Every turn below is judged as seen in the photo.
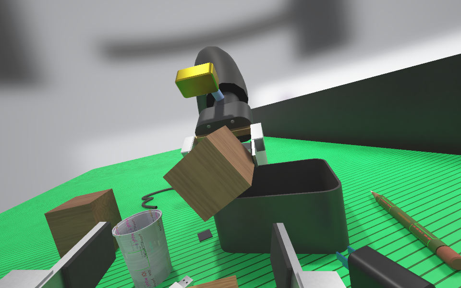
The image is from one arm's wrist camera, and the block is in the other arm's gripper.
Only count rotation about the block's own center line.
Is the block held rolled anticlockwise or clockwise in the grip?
Anticlockwise
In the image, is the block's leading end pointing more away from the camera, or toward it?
Toward
